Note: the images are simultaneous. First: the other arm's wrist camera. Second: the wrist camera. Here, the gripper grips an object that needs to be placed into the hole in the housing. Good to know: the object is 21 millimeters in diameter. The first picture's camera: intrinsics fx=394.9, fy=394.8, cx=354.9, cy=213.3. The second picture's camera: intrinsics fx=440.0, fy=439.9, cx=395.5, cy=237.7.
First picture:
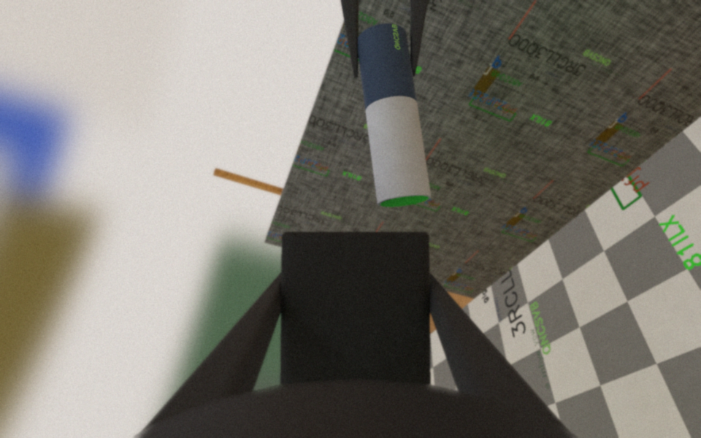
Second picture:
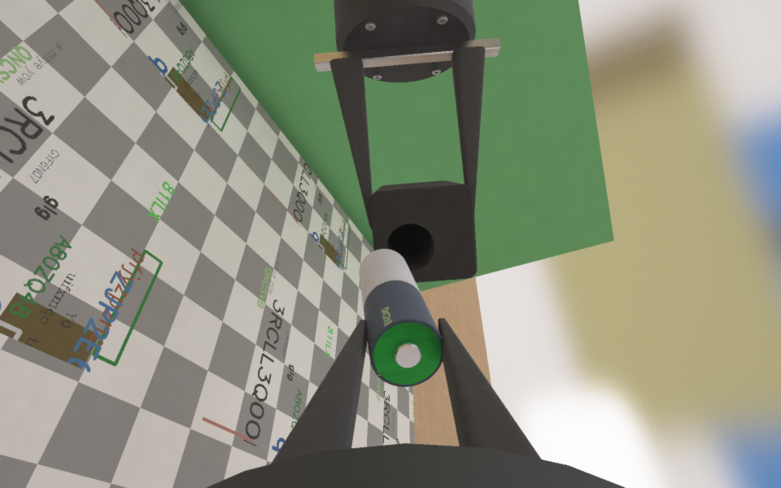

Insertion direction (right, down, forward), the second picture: [0.00, -0.15, 0.99]
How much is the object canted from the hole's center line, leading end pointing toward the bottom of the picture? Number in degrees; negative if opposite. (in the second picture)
-6
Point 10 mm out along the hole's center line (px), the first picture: (372, 204)
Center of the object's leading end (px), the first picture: (404, 201)
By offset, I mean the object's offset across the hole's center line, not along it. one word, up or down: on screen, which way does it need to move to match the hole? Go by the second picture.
up
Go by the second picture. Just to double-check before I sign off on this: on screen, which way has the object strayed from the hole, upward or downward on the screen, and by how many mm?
Downward, 9 mm
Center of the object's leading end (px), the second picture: (383, 272)
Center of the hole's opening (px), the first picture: (373, 231)
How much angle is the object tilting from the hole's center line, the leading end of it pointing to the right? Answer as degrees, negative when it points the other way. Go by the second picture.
-7
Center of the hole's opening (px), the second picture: (410, 247)
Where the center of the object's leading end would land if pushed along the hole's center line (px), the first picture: (404, 232)
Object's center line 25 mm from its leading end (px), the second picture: (389, 293)
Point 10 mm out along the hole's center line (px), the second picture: (411, 251)
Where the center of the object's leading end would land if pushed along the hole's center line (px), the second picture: (384, 266)
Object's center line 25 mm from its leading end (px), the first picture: (395, 140)
